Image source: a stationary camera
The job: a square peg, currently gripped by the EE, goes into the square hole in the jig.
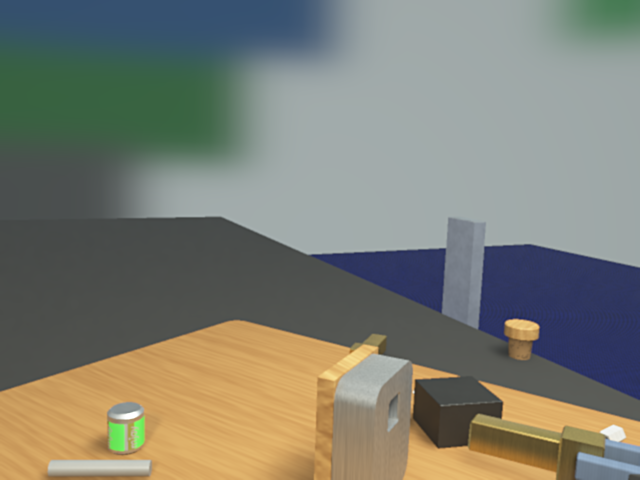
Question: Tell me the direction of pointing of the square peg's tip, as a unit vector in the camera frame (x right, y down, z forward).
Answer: [-0.89, -0.10, 0.45]

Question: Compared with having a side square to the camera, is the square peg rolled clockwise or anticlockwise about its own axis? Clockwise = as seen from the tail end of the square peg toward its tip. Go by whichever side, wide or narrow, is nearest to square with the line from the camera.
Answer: Anticlockwise

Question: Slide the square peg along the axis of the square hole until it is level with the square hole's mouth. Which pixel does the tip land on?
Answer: [392, 412]

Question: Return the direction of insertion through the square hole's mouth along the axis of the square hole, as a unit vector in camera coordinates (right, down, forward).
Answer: [-0.89, -0.10, 0.45]

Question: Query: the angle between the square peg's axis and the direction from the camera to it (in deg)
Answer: 80°

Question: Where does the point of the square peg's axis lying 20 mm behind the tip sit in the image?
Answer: [511, 440]

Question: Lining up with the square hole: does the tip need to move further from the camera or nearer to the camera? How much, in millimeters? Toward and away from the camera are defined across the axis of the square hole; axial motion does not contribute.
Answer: Further, 2.0 mm

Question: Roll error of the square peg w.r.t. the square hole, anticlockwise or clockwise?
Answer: Clockwise

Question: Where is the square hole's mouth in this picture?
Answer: [394, 411]

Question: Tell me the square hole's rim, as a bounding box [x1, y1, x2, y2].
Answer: [388, 392, 399, 431]

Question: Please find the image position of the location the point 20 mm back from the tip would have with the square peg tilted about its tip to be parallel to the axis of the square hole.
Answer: [511, 440]

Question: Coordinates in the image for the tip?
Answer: [471, 431]
